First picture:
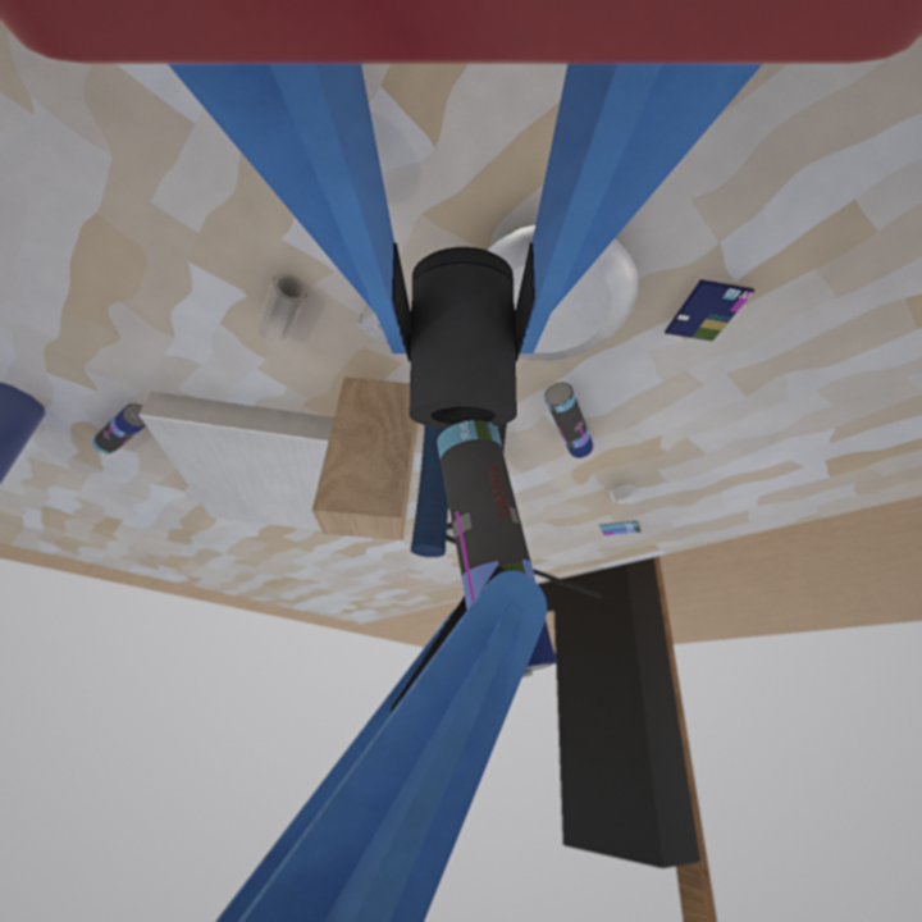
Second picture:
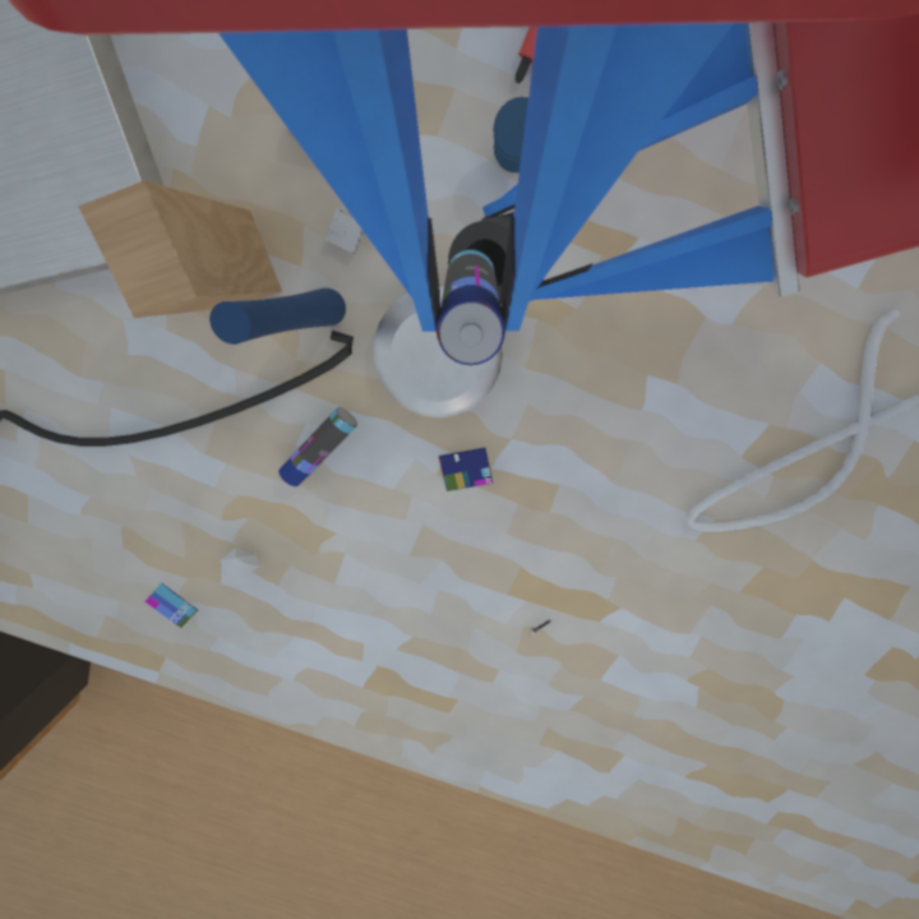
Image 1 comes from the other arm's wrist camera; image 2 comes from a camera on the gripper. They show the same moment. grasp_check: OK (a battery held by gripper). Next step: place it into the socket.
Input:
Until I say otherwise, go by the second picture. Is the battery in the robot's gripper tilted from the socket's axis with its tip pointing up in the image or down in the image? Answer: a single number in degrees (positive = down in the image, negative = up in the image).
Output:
-12
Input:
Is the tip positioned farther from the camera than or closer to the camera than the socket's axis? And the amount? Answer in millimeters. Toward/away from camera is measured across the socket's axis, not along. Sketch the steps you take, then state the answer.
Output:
The second picture: tip at (470, 275), socket at (484, 265)
The first picture: tip at (467, 437), socket at (463, 416)
Let g be the gap along the axis, d the offset away from the second picture's camera, and s the offset downward in the second picture
s ≈ 0.8 mm
In the second picture it looks 6.5 mm out along the axis: 0.35 g + 0.94 d - 0.01 s = 6.5
In the first picture it looks 6.2 mm out along the axis: 0.96 g + 0.28 d - 0.03 s = 6.2
Solving: g = 5.0 mm, d = 5.1 mm
Final answer: Farther, 5.1 mm
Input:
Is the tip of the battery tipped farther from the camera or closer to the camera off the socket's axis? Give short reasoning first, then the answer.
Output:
Tip at (470, 275)
50 mm back along its center line: (470, 316)
If it were straight, that would be at (412, 306)
The difference has a component of 43.4 px closer to the camera
At about 3.02 px/mm, that's 43.4 / 3.02 = 14.4 mm
Its rear end leans asin(14.4 / 50) = 17° that way, so its tip points farther from the camera
Final answer: Farther
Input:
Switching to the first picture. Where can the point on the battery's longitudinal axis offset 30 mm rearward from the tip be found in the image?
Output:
(488, 531)
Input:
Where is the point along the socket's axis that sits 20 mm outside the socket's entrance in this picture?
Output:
(463, 485)
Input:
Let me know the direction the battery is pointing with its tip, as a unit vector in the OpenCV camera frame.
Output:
[-0.18, -0.86, 0.48]
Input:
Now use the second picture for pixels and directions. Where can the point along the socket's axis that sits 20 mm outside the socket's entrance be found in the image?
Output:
(466, 275)
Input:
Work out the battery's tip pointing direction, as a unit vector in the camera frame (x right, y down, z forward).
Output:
[0.02, -0.56, 0.83]
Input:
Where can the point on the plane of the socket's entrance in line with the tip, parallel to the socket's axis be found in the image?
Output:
(474, 273)
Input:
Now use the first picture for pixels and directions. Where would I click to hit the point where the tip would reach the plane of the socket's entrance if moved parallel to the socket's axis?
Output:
(467, 421)
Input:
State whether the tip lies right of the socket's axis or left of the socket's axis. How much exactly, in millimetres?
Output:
Right, 1.2 mm
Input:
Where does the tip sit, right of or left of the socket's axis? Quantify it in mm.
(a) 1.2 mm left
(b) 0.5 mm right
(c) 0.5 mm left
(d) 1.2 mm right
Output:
d
